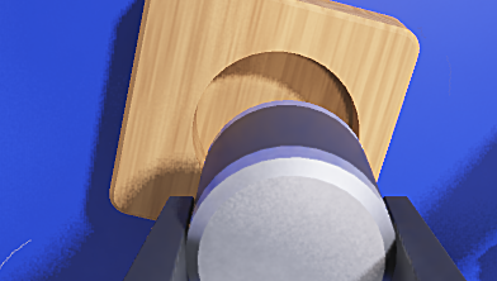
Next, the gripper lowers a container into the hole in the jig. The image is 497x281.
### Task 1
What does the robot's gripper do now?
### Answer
It's lined up and straight, so push it straight in.
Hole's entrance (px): (275, 135)
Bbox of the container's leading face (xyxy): [213, 108, 356, 242]
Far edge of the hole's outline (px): (282, 212)
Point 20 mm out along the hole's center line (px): (277, 162)
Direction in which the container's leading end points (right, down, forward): [0.00, -0.39, 0.92]
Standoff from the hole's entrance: 35 mm
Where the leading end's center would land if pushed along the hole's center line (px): (280, 127)
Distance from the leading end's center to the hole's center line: 2 mm
